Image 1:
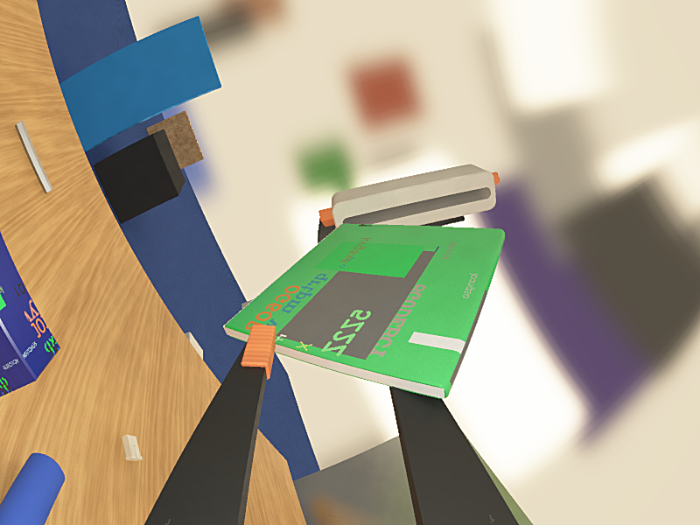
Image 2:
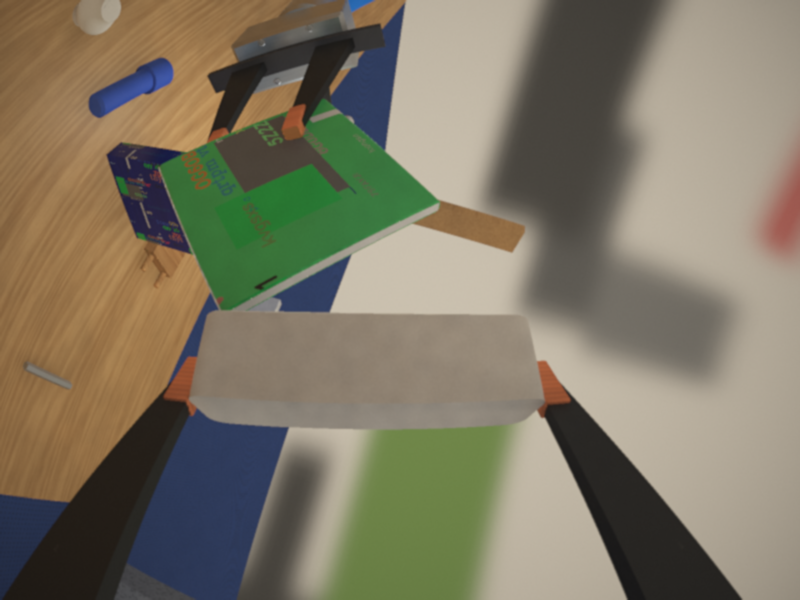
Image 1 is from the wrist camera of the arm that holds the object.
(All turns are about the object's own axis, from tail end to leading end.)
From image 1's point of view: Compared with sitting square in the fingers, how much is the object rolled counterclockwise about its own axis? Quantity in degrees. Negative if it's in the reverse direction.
18

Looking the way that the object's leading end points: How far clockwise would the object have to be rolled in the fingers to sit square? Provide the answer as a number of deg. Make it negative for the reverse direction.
18

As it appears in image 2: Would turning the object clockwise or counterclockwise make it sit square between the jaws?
counterclockwise
